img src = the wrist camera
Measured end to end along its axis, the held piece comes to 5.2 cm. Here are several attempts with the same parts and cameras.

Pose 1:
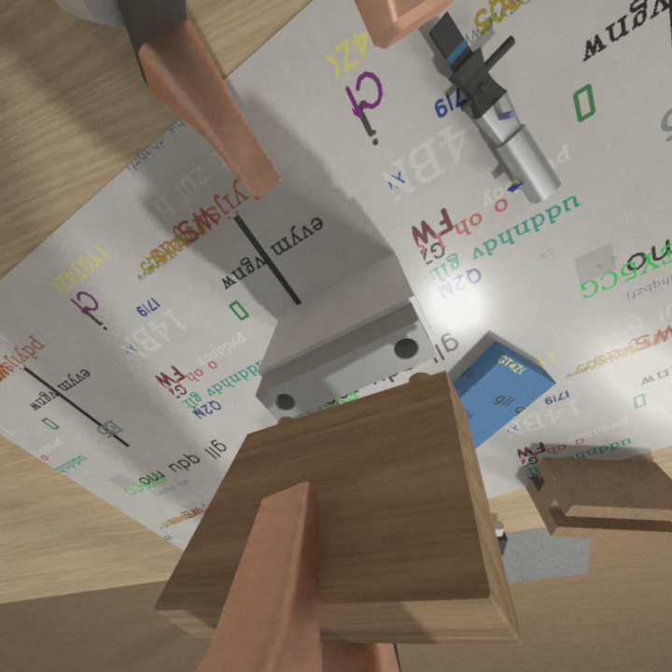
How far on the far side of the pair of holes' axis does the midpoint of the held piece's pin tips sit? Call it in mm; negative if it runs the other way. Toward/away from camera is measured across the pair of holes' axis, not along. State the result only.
1.9
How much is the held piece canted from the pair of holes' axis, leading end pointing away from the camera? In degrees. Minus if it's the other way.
0
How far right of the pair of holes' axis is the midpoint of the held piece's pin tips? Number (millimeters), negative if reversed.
2.5
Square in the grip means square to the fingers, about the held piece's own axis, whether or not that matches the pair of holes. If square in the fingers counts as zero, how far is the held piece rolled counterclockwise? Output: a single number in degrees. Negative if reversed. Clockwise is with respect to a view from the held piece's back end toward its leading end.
1
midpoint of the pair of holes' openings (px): (341, 377)
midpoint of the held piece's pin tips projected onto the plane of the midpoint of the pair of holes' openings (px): (348, 382)

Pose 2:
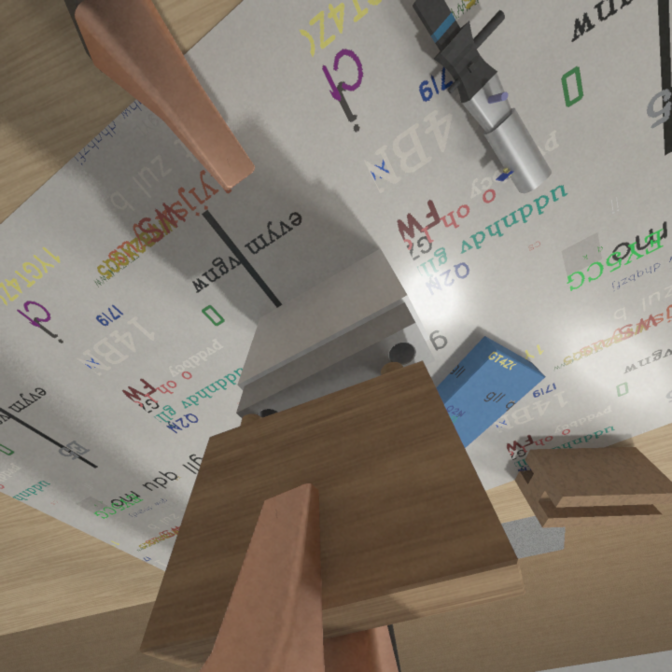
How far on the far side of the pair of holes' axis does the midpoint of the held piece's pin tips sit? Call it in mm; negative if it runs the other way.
2.6
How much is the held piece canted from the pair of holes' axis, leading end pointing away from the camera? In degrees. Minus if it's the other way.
-2
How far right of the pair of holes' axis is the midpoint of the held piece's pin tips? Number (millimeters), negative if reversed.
-3.7
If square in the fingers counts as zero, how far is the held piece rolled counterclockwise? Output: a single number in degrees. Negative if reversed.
-7
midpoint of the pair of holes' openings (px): (332, 387)
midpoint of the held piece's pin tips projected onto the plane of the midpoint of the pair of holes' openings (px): (319, 395)

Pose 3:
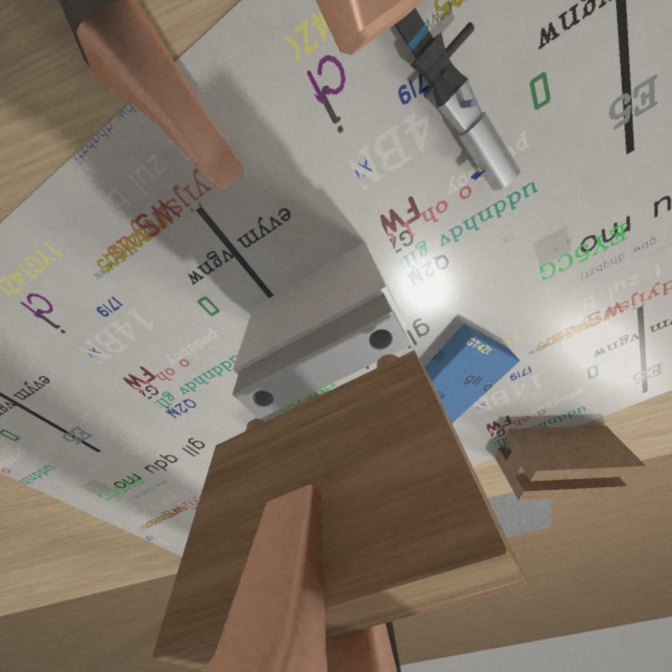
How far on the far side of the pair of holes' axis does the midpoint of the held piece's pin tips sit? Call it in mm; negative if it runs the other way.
0.0
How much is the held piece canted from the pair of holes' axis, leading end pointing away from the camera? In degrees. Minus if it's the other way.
0
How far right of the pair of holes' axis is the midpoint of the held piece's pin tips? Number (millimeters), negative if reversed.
0.0
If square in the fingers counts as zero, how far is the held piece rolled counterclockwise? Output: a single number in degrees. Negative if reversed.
0
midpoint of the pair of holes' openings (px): (318, 370)
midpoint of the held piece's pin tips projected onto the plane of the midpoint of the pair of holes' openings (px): (318, 370)

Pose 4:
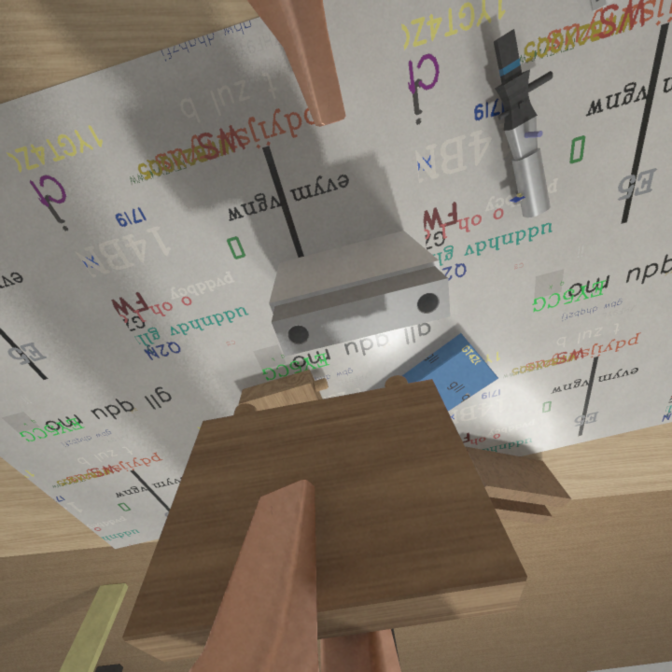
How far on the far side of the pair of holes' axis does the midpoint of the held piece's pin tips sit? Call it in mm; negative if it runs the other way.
11.1
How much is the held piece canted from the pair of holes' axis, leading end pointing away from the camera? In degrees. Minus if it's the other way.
-3
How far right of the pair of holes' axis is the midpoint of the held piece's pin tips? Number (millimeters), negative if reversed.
-17.2
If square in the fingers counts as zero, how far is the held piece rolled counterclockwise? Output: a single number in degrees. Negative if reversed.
-20
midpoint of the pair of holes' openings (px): (362, 319)
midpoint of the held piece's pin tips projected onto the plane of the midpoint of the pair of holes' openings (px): (318, 354)

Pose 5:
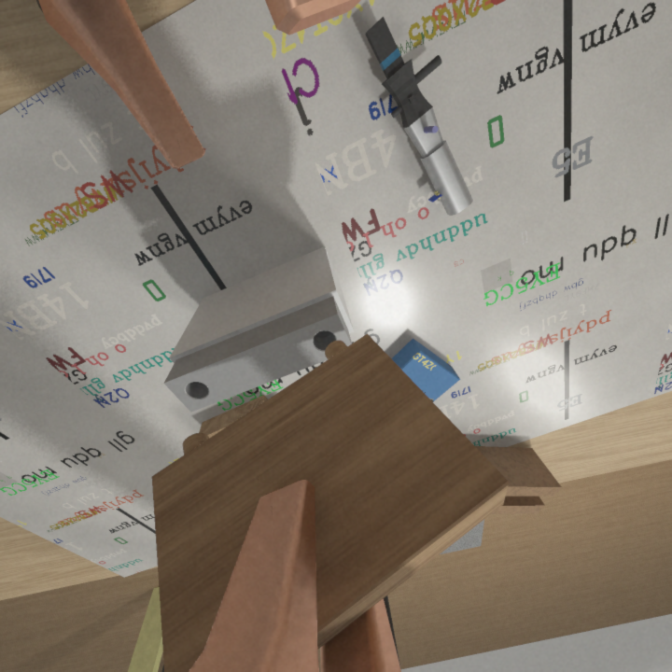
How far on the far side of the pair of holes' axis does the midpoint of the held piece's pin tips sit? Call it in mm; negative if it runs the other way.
-2.2
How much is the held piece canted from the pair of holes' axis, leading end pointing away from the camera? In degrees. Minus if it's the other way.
-1
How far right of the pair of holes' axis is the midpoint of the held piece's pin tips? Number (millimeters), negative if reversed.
3.3
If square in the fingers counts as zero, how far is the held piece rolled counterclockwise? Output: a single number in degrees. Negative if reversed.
-5
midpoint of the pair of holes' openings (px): (259, 366)
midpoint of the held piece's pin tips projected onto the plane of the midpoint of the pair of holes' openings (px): (270, 362)
